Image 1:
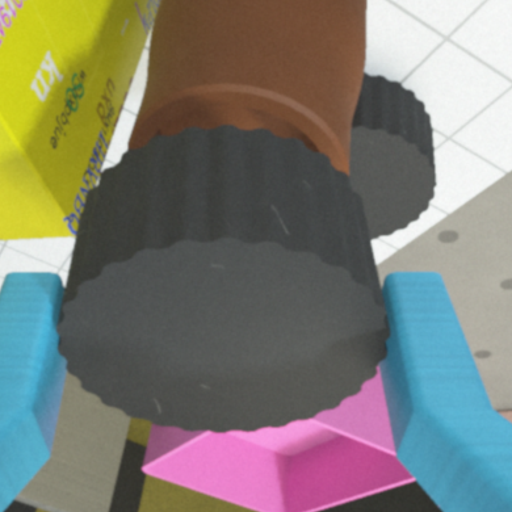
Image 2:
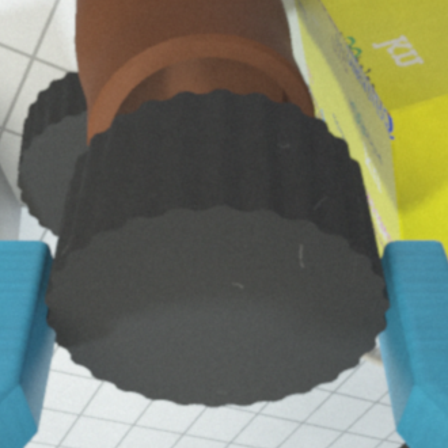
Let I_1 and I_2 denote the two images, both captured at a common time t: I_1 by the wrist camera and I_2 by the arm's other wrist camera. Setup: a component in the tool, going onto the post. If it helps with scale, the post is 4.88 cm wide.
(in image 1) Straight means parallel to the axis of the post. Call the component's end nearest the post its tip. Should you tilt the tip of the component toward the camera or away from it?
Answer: toward
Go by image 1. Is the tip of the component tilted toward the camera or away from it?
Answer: away
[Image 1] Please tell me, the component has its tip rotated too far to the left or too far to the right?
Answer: Too far to the left.
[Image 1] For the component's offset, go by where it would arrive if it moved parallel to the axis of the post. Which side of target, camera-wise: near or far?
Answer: Near.
